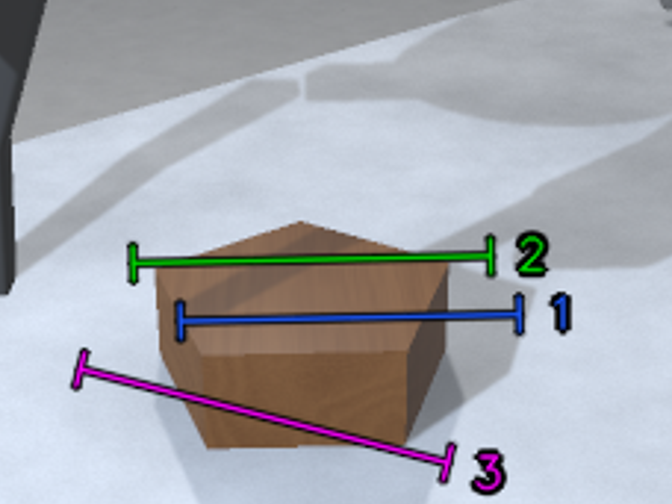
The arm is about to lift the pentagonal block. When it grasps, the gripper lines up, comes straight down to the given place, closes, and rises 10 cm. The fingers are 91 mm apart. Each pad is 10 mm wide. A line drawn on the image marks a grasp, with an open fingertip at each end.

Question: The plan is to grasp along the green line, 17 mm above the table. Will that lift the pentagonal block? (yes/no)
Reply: no
